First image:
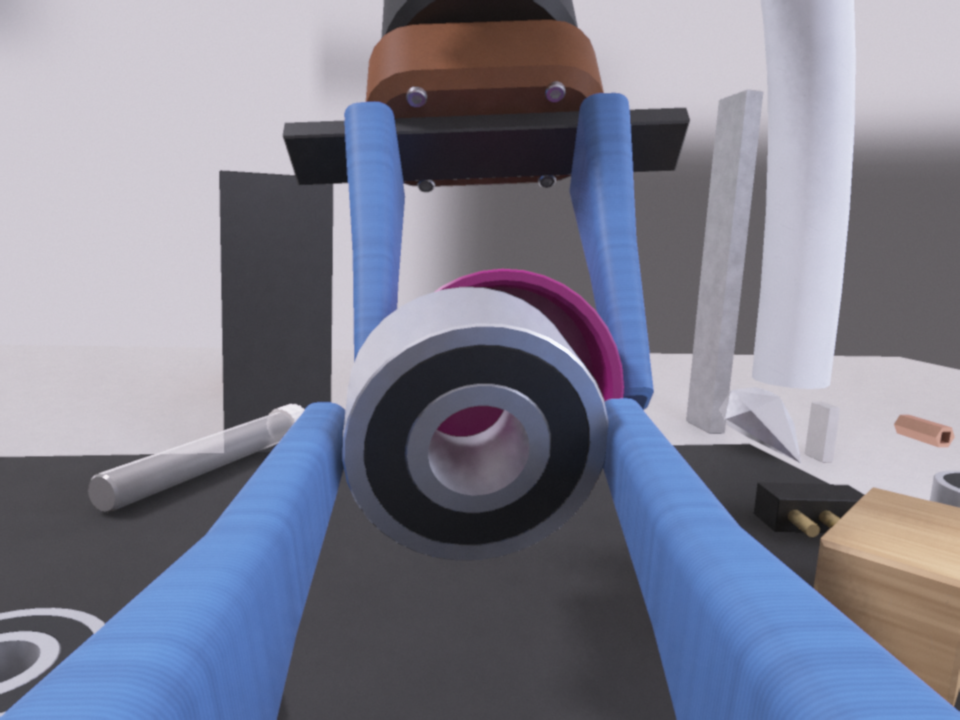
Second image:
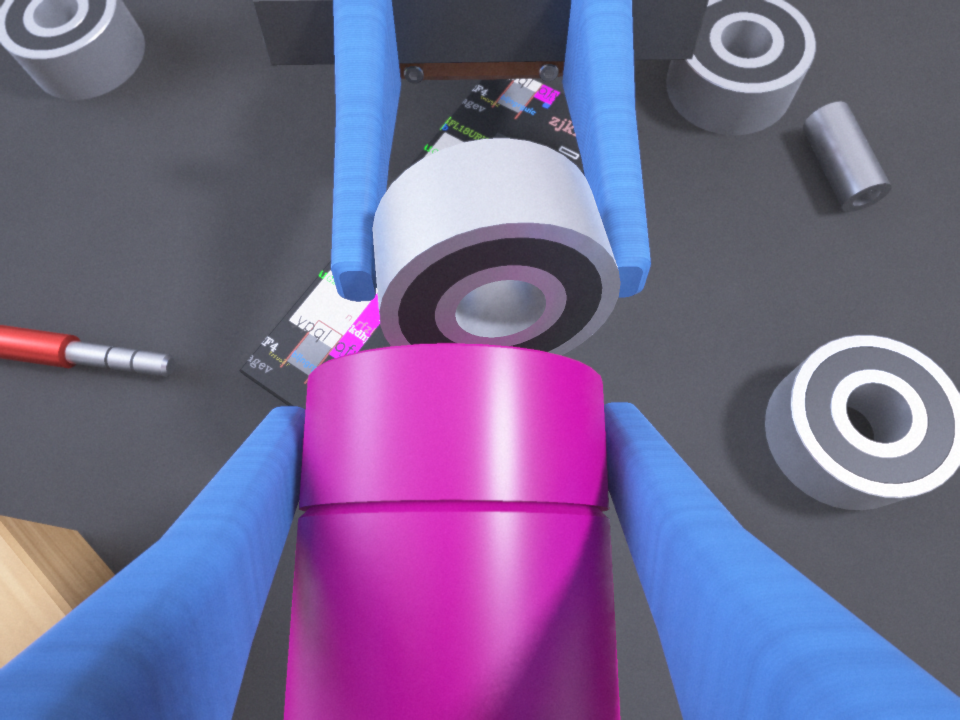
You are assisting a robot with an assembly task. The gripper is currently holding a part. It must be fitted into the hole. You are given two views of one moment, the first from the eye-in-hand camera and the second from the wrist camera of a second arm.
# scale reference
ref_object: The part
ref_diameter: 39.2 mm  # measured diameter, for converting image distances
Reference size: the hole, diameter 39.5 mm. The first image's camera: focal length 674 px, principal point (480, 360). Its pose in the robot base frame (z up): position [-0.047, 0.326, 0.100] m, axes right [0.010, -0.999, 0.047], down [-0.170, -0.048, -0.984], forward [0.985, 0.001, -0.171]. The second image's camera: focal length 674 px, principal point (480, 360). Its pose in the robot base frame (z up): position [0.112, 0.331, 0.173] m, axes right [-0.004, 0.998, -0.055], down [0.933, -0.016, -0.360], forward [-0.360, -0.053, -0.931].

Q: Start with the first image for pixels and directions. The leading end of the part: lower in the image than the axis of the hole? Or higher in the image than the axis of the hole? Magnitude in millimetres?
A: 0.0 mm
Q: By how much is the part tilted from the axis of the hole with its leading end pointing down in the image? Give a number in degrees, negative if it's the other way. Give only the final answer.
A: -17.2
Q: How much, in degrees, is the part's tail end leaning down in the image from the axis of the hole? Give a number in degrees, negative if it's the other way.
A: 17.2
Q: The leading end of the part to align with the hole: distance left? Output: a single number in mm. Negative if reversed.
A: -7.2
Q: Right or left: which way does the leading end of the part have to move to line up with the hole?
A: Right
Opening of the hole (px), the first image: (504, 389)
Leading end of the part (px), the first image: (464, 398)
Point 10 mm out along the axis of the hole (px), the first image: (506, 396)
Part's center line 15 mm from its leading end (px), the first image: (476, 440)
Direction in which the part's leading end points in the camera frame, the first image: [-0.14, -0.37, 0.92]
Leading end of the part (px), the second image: (501, 310)
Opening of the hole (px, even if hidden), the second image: (456, 385)
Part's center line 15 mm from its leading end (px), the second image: (487, 242)
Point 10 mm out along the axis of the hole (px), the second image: (456, 325)
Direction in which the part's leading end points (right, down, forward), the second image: [0.14, 0.83, -0.54]
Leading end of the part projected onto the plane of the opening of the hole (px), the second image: (501, 385)
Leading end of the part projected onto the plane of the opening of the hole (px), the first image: (466, 389)
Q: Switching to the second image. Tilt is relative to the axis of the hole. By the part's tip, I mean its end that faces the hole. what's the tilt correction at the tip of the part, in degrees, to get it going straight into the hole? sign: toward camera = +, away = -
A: -17.5°
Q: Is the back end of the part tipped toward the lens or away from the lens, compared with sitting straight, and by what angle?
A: Away from the lens, 17.5°
